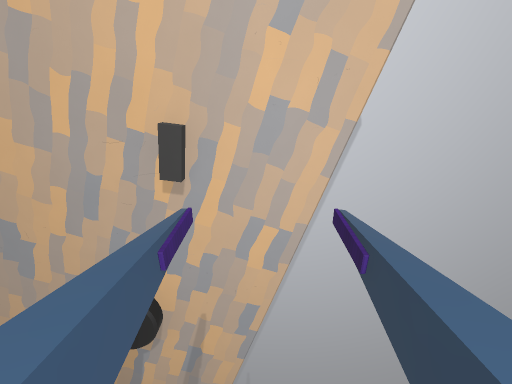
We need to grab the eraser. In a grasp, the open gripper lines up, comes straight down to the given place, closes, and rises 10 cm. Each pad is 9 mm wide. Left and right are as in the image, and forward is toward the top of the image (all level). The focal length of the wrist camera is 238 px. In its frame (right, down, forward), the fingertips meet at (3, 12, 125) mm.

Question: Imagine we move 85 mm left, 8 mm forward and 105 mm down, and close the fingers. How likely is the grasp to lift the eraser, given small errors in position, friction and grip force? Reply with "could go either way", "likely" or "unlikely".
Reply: likely

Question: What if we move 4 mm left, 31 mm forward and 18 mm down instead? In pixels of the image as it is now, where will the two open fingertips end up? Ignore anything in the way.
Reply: (188, 150) and (323, 150)

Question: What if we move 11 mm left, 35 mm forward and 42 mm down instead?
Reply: (187, 135) and (303, 135)

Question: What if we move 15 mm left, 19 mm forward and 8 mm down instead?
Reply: (166, 176) and (304, 176)

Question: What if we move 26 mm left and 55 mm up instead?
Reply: (64, 293) and (298, 297)
